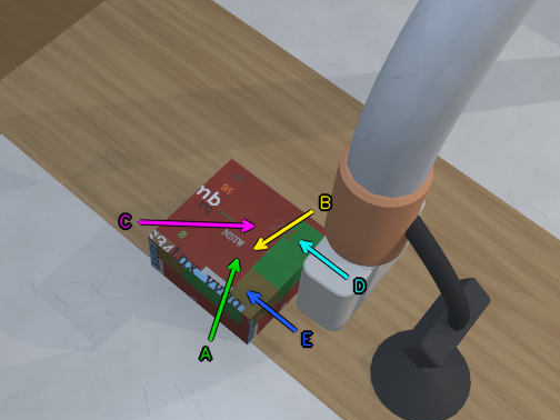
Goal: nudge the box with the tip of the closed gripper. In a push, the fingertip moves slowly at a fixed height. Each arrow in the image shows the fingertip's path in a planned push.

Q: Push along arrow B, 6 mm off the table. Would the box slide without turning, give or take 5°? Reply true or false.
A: true
